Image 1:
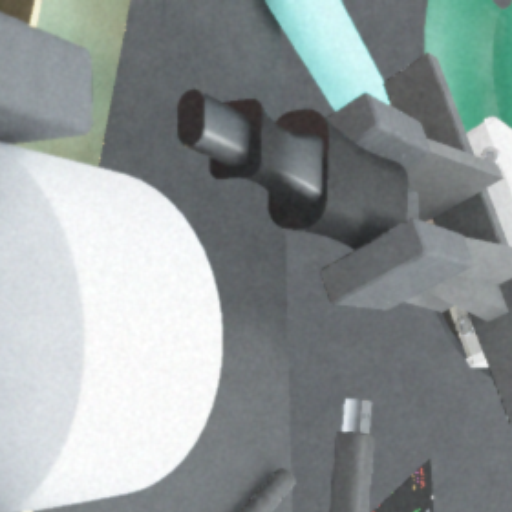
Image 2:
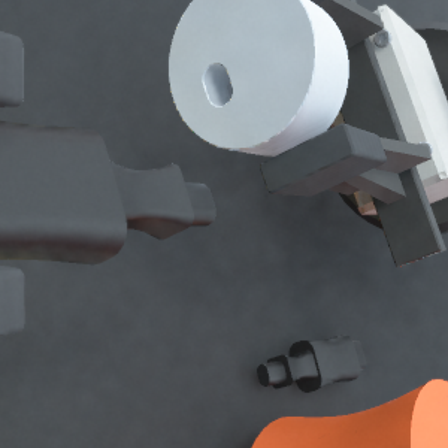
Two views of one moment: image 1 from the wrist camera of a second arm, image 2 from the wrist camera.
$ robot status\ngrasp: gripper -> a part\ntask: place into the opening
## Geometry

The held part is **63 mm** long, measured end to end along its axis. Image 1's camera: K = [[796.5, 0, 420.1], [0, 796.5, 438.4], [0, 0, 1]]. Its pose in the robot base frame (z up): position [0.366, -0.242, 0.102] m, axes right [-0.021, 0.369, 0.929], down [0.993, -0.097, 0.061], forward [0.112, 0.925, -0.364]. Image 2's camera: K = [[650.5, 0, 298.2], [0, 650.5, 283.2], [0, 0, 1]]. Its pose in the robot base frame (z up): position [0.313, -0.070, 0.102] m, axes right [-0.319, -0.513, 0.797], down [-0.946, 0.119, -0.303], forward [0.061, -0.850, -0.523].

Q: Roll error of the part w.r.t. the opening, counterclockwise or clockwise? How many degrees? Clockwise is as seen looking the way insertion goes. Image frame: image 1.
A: 1° clockwise

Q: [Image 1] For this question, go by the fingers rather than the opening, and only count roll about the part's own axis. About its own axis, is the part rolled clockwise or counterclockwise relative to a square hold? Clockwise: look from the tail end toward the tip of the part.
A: counterclockwise

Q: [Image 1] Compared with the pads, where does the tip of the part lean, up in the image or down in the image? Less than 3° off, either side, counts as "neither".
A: neither

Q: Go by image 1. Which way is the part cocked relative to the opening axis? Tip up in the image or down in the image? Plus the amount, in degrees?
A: 3° up

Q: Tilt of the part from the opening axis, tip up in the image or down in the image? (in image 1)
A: up

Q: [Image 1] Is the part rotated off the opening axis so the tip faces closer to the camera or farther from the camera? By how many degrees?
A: 2° closer

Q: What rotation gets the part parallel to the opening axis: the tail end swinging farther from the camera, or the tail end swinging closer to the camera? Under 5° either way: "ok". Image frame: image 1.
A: ok
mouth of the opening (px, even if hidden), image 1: (60, 317)
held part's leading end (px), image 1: (190, 117)
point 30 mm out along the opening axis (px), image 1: (241, 326)
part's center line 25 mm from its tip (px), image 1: (298, 170)
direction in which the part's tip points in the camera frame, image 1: [-0.40, 0.04, -0.91]
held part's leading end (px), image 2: (203, 204)
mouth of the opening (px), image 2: (217, 84)
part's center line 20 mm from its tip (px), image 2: (114, 198)
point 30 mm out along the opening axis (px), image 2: (111, 49)
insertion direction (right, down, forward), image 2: [0.44, -0.09, 0.89]
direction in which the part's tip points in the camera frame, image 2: [0.50, -0.06, 0.87]
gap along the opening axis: 19.7 mm
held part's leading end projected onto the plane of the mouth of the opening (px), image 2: (261, 206)
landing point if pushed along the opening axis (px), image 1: (57, 67)
